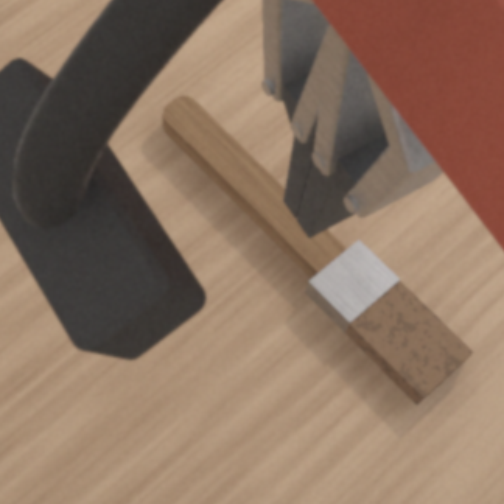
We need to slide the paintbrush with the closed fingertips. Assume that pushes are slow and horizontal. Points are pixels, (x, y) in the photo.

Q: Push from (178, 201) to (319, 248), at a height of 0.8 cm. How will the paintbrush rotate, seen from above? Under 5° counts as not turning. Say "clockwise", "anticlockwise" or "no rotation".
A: clockwise
